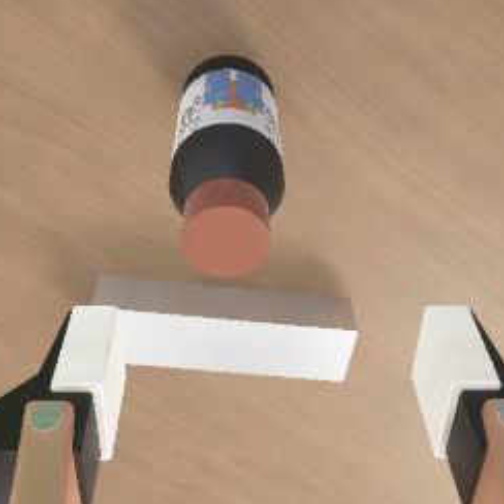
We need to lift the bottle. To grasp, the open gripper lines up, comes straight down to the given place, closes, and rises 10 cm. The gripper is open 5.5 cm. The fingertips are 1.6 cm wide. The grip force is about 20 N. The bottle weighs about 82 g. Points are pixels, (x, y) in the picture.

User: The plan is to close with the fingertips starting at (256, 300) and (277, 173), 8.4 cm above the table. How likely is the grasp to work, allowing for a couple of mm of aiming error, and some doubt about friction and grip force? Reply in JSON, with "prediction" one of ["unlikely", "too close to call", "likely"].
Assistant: {"prediction": "too close to call"}
